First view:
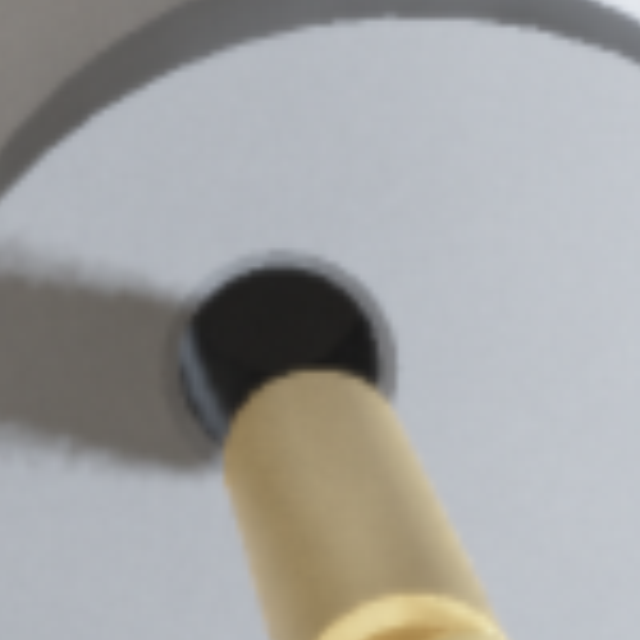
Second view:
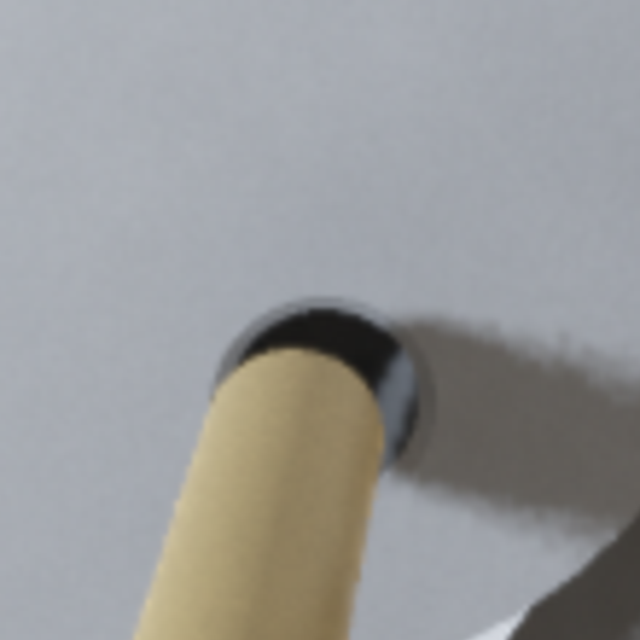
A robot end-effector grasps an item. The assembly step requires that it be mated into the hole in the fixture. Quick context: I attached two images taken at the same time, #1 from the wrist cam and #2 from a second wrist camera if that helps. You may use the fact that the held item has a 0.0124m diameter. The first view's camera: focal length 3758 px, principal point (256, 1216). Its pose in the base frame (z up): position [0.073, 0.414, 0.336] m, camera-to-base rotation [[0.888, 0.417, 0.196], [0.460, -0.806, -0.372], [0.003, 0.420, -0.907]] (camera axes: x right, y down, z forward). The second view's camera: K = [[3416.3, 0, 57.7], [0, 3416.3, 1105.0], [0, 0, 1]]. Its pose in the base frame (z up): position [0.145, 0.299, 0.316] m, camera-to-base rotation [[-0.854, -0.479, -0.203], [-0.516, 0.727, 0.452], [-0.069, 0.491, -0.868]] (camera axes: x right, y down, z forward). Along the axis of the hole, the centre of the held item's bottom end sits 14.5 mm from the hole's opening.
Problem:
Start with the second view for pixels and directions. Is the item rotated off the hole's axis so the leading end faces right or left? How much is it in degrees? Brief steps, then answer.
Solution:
Leading end at (295, 432)
30 mm back along its center line: (256, 586)
If it were straight, that would be at (291, 587)
The difference has a component of 35.1 px left
At about 16.2 px/mm, that's 35.1 / 16.2 = 2.2 mm
Its tail end leans asin(2.2 / 30) = 4° that way, so its leading end points right
=> 4° right
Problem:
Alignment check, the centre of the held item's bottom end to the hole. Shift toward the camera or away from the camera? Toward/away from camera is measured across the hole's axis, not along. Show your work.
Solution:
The second view: leading end at (295, 432), hole at (323, 408)
The first view: leading end at (314, 459), hole at (279, 370)
Let g be the gap along the axis, d the offset away from the second view's camera, and s the offset to the right in the second view
s ≈ -2.0 mm
In the second view it looks 1.6 mm out along the axis: 0.31 g + 0.95 d + 0.01 s = 1.6
In the first view it looks 5.9 mm out along the axis: 0.21 g - 0.98 d + 0.04 s = 5.9
Solving: g = 14.4 mm, d = -3.0 mm
=> away
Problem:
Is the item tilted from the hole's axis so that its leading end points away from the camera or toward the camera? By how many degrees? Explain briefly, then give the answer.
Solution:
If it were straight, the item would be seen about 18° from end-on
It's seen about 19° from end-on
Its tail end leans 19 - 18 = 1° away from the camera, so its leading end points toward the camera
=> 1° toward
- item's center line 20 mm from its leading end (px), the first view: (343, 533)
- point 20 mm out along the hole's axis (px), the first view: (282, 437)
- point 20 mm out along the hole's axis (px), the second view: (322, 499)
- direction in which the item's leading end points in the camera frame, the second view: [0.14, -0.49, 0.86]
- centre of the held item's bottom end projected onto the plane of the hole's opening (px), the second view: (297, 368)
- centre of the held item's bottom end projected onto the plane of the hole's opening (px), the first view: (311, 410)
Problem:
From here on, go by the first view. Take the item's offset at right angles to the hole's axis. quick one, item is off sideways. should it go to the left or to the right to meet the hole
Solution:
to the left
